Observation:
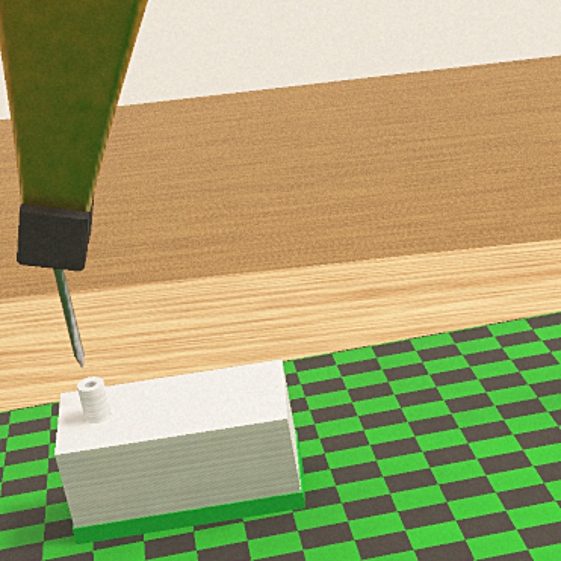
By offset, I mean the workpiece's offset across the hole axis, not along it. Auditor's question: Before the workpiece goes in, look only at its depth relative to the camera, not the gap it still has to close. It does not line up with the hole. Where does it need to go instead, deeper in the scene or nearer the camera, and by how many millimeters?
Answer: Nearer the camera, 8.6 mm

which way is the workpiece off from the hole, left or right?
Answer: left

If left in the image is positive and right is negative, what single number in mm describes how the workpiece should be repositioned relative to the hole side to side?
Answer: -0.9 mm
